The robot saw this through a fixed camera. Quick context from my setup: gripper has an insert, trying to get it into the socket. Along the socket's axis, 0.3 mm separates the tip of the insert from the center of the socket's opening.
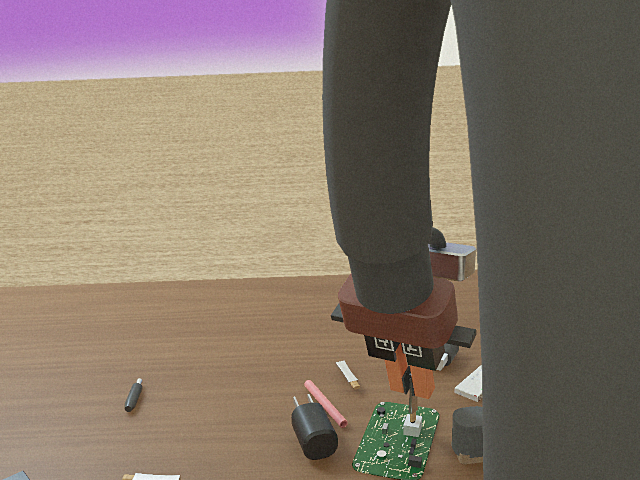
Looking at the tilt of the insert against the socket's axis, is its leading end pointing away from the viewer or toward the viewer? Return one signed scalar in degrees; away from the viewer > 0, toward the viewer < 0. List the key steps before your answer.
Leading end at [412, 420]
20 mm back along its center line: [413, 399]
If it were straight, that would be at [413, 400]
The difference has a component of 1.3 px away from the viewer
At about 0.71 px/mm, that's 1.3 / 0.71 = 1.8 mm
Its top leans asin(1.8 / 20) = 5° that way, so its leading end points toward the viewer
Answer: -5

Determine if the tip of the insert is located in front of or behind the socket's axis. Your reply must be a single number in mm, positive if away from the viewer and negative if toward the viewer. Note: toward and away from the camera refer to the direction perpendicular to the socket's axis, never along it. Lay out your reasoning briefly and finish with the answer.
Leading end at [412, 420], socket at [412, 420]
Gap along the axis ≈ 0.3 mm
Pushed straight in, it lands at [412, 420]
Its miss has a component of 0.0 px away from the viewer
Scale that way ≈ 0.73 px/mm
Offset = 0.0 / 0.73 = 0.0 mm
Answer: 0.0

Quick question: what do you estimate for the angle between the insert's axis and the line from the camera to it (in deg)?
59°

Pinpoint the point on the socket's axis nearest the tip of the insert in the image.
[412, 420]
